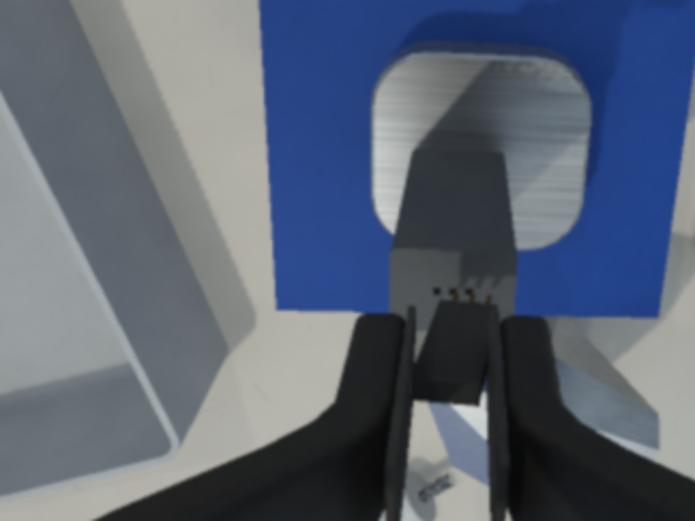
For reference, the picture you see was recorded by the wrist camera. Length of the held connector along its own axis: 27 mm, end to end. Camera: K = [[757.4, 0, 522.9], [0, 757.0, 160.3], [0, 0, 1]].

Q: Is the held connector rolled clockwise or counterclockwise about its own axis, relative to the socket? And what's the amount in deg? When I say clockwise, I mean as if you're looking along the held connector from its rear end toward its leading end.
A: 0°

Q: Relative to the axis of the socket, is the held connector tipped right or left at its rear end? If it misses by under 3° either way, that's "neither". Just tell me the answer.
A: left

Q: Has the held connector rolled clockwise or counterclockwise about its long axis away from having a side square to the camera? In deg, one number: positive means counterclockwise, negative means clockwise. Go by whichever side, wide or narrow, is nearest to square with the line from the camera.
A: 12

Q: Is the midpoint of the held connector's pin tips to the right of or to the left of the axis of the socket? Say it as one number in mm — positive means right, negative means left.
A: 3.2

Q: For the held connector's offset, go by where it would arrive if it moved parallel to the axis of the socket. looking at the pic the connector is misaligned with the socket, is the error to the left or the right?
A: to the right

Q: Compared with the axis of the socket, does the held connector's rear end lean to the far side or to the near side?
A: near side

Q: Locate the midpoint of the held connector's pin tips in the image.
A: (473, 295)

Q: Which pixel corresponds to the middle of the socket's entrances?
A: (452, 292)

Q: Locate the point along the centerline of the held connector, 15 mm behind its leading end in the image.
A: (459, 343)

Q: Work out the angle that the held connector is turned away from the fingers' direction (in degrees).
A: 9°

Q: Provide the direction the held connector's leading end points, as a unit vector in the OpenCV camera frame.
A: [0.06, -0.26, 0.96]

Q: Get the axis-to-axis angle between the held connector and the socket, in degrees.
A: 9°

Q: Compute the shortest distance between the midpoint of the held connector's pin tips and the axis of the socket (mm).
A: 3.2 mm
